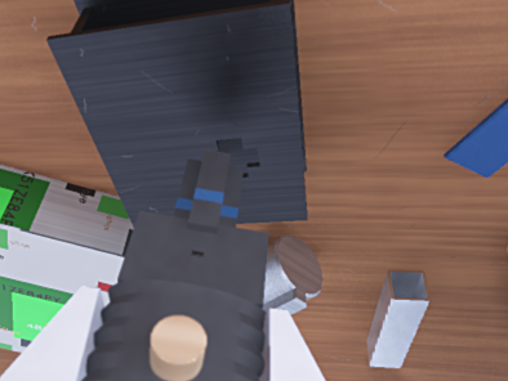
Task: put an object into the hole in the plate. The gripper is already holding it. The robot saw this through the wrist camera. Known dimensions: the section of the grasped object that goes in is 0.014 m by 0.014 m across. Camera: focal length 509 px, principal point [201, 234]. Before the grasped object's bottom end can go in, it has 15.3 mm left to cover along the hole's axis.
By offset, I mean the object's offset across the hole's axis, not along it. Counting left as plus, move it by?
-4 mm
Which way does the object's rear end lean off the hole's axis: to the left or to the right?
Left
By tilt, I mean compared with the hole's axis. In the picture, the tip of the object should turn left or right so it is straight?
left
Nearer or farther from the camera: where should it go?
farther
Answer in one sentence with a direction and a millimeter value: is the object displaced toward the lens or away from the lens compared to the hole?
It is displaced 8 mm toward the lens.
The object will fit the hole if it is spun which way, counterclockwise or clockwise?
counterclockwise
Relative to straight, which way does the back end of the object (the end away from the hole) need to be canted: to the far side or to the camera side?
Far side
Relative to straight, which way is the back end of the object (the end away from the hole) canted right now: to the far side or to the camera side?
Camera side
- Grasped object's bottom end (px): [214, 172]
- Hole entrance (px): [232, 159]
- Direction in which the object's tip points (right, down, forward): [0.14, -0.72, 0.68]
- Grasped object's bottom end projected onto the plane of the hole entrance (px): [220, 134]
